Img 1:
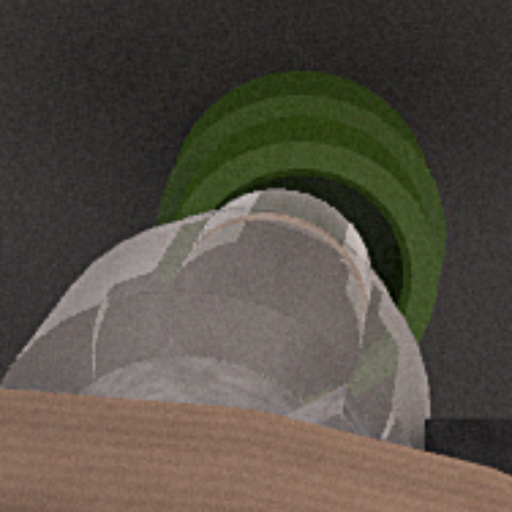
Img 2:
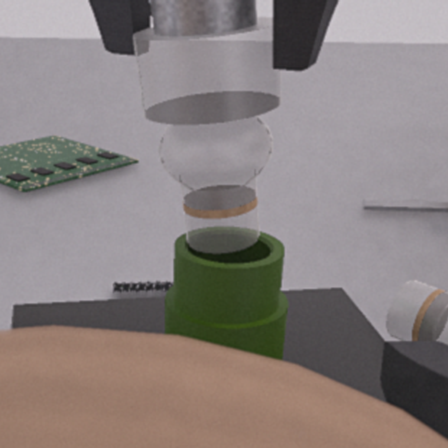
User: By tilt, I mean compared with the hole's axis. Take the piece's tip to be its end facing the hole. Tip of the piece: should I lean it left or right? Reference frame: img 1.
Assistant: Left.
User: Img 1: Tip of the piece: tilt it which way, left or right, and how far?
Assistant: 6° to the left
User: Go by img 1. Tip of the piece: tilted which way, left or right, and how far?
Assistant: 6° to the right
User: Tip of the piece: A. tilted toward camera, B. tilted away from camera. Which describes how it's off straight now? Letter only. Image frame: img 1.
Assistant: A
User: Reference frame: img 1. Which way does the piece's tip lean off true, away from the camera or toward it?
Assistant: Toward
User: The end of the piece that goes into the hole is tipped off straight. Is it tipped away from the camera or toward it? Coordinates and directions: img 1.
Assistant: toward
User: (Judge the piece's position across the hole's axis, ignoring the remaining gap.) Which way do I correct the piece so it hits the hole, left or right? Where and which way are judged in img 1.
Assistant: right
